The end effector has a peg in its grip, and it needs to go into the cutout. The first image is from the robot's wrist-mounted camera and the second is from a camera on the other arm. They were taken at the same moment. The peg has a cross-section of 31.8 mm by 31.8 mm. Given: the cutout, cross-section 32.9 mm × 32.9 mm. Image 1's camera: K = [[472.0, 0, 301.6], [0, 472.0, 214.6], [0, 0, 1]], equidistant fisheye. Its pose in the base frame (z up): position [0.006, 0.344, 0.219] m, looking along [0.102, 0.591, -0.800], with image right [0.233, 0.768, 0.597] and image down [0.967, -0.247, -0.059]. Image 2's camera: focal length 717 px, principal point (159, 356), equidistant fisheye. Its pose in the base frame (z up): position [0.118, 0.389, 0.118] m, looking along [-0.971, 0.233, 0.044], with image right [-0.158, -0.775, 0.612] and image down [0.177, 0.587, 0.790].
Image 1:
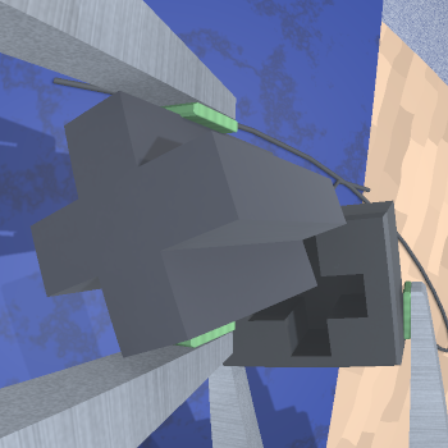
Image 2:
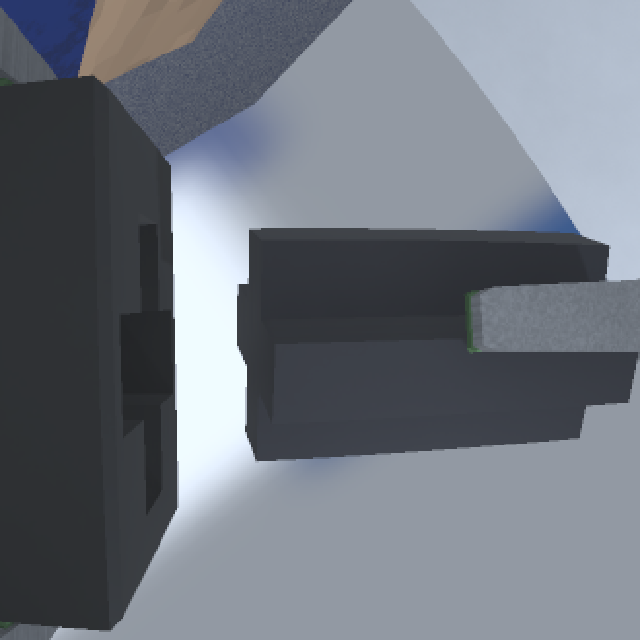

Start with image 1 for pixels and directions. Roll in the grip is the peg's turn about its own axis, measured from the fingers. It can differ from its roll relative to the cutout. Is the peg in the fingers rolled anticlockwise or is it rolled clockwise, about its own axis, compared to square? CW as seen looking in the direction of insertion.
anticlockwise

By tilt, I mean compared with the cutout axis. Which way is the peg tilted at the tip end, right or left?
Right

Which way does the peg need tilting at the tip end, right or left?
Left

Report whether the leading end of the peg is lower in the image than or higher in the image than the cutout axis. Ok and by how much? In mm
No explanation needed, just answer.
higher, 21 mm

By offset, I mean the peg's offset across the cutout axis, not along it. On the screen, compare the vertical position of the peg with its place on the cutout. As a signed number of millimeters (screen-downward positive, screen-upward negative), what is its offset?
-21 mm

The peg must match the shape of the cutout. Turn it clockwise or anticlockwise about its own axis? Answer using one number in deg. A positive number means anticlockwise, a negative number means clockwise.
-15

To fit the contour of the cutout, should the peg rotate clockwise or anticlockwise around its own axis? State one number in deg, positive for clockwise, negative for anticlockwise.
15

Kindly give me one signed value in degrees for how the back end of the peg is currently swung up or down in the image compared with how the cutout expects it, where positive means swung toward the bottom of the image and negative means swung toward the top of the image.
-11°

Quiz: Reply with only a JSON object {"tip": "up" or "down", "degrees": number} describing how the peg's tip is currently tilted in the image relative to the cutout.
{"tip": "down", "degrees": 11}

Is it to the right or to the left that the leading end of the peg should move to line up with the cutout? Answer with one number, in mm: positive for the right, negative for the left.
4
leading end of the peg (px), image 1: (274, 225)
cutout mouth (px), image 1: (302, 299)
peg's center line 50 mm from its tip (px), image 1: (139, 223)
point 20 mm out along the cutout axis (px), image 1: (277, 329)
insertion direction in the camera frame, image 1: [0.27, -0.16, 0.95]
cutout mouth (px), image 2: (151, 362)
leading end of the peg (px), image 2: (253, 344)
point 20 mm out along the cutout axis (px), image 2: (328, 360)
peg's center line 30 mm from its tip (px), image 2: (447, 339)
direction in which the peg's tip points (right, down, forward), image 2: [-1.00, 0.03, -0.03]
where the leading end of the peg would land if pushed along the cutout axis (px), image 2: (177, 345)
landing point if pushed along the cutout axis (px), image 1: (288, 217)

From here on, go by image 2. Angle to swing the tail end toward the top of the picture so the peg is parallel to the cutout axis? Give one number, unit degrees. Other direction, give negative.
-1
